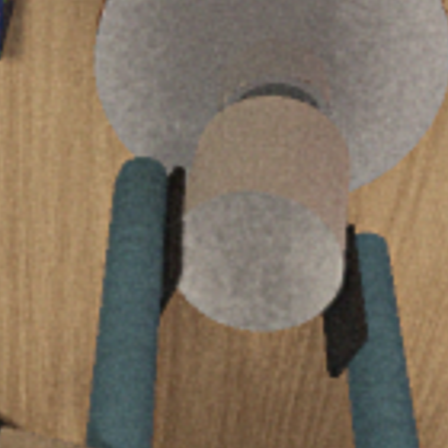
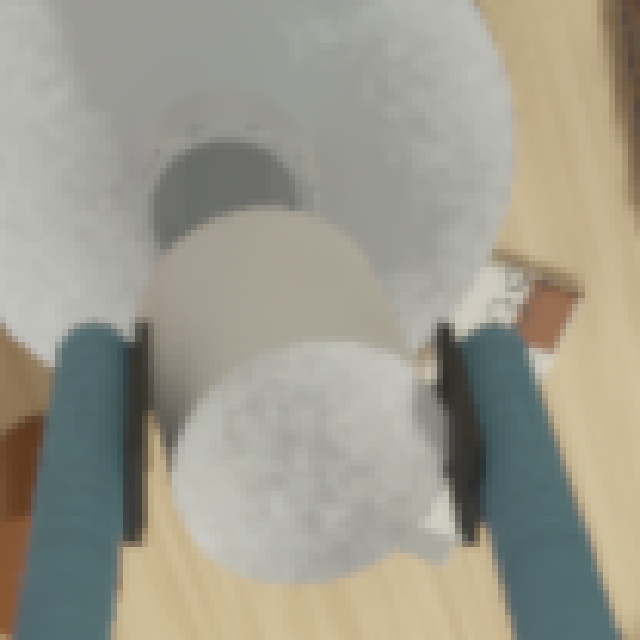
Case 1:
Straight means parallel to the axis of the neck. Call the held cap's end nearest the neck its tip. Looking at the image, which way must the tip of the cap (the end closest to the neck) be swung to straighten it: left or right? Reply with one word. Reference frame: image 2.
right
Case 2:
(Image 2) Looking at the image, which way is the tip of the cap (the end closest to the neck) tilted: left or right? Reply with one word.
left
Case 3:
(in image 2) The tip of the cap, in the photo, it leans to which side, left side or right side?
left
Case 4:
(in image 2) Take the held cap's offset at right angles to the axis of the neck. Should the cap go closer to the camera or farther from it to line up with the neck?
Closer
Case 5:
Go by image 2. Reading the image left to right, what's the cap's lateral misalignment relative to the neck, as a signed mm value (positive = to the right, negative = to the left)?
+2.7 mm
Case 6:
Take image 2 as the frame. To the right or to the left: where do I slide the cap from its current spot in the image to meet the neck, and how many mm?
To the left, 2.7 mm
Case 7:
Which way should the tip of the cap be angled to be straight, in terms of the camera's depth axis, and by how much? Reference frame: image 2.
Away from the camera, 3°
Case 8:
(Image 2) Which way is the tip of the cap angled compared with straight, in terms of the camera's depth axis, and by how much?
Toward the camera, 3°
